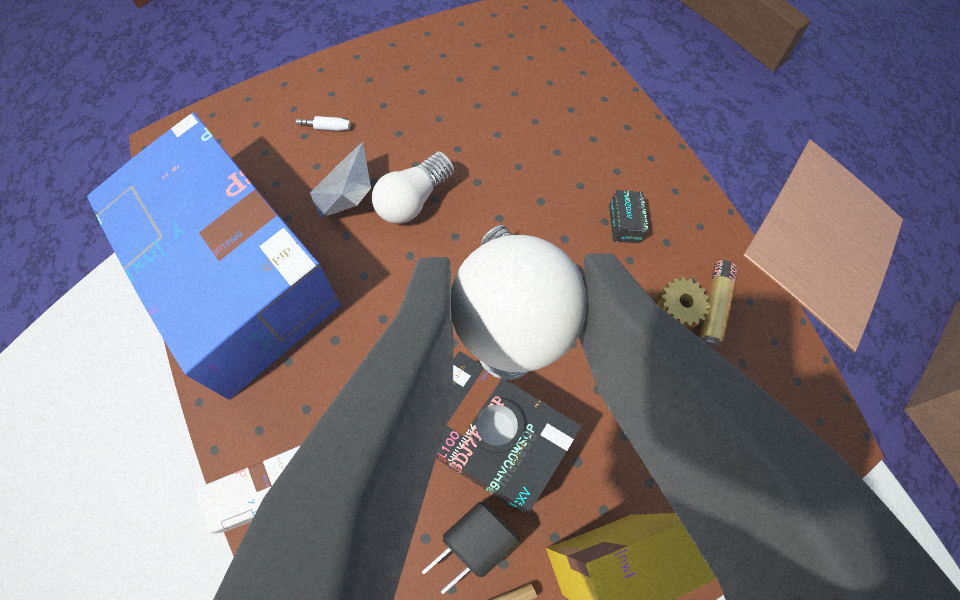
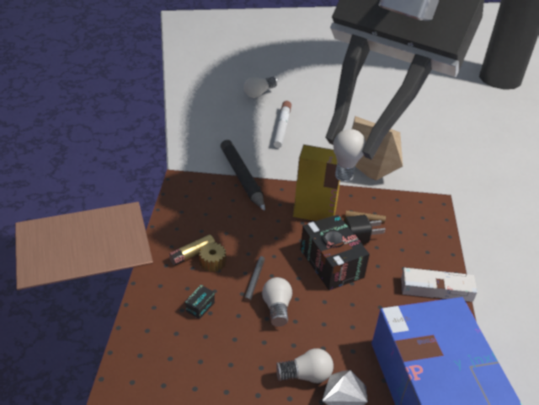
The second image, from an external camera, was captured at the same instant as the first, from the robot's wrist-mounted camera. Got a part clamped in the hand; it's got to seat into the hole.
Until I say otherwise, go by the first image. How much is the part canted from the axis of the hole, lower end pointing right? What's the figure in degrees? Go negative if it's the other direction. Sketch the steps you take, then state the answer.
Lower end at [507, 351]
50 mm back along its center line: [524, 275]
If it were straight, that would be at [529, 276]
The difference has a component of 5.3 px left
At about 5.15 px/mm, that's 5.3 / 5.15 = 1.0 mm
Its back end leans asin(1.0 / 50) = 1° that way, so its lower end points right
=> 1
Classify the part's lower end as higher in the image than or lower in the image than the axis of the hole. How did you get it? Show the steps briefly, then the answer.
Lower end at [507, 351], hole at [496, 425]
Gap along the axis ≈ 87.9 mm
Pushed straight in, it lands at [490, 410]
Its miss has a component of 14.9 px up in the image
Scale that way ≈ 2.27 px/mm
Offset = 14.9 / 2.27 = 6.6 mm
=> Higher
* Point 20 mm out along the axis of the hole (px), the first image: [500, 417]
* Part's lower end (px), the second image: [344, 176]
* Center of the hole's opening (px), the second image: [334, 237]
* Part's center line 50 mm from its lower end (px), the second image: [352, 132]
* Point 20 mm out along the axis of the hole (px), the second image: [336, 223]
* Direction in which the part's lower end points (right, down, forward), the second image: [-0.06, 0.74, 0.67]
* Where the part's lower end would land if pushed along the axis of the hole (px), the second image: [333, 242]
